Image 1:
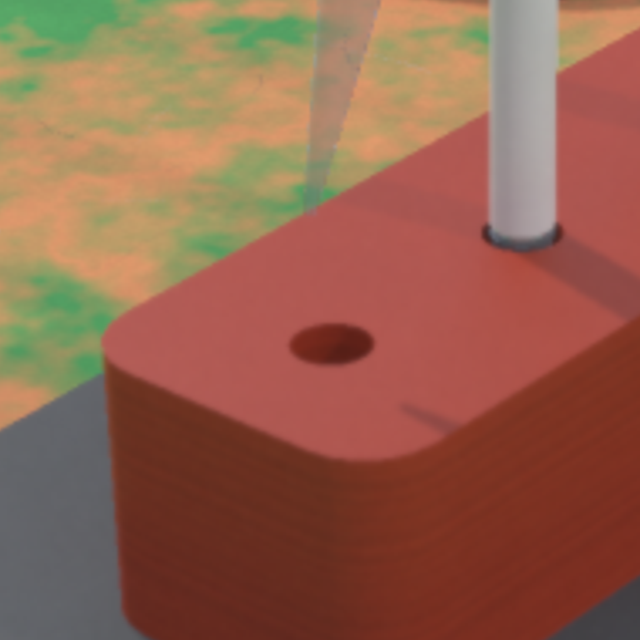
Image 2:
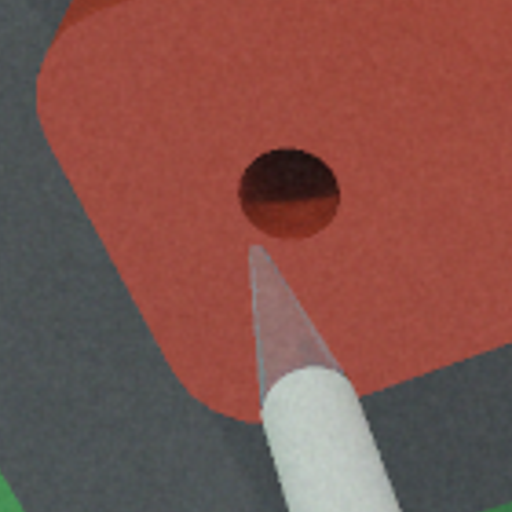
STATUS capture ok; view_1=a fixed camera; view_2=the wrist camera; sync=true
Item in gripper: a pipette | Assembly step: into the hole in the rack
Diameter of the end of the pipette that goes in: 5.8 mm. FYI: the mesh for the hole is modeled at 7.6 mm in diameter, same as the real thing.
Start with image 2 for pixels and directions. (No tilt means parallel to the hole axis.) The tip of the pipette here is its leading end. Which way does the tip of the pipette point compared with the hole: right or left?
Left
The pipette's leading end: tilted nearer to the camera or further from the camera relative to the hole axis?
further
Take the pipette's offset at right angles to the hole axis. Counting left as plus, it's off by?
1.4 mm
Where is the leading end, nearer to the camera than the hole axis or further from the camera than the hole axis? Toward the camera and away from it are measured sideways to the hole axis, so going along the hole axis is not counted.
nearer
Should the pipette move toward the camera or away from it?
away
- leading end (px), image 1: [308, 212]
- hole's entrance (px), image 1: [331, 344]
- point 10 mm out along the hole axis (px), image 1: [328, 241]
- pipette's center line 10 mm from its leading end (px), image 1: [330, 100]
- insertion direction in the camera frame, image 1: [0.05, 0.78, 0.63]
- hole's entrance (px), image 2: [289, 194]
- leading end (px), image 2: [256, 252]
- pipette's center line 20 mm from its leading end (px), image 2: [302, 387]
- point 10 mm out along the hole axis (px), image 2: [276, 254]
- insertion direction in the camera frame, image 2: [0.00, -0.43, 0.90]
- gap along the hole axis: 12.4 mm
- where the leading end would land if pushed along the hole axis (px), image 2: [273, 177]
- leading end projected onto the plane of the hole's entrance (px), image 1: [313, 340]
